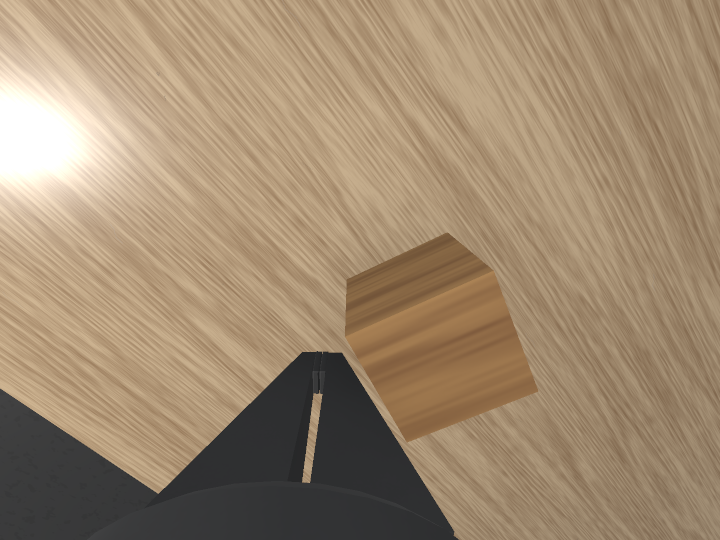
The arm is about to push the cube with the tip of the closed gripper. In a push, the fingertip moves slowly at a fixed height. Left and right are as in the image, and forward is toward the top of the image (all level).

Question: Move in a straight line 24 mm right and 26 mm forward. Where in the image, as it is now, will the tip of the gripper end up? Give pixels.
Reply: (378, 305)

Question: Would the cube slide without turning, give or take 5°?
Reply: No.

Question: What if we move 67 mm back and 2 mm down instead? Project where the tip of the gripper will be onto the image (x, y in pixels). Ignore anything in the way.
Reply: (327, 472)

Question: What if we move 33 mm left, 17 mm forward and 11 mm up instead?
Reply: (228, 342)
